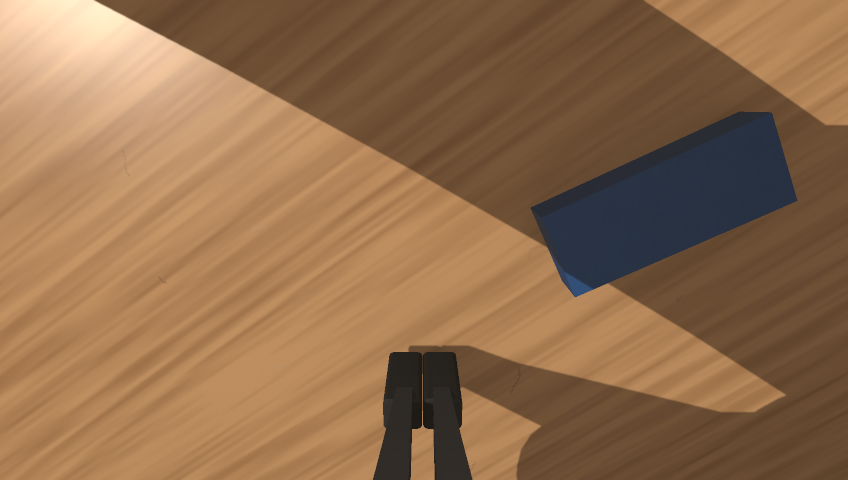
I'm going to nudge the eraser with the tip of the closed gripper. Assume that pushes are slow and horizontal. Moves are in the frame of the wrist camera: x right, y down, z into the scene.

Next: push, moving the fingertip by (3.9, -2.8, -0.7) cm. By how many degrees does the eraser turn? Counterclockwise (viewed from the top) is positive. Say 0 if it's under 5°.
0
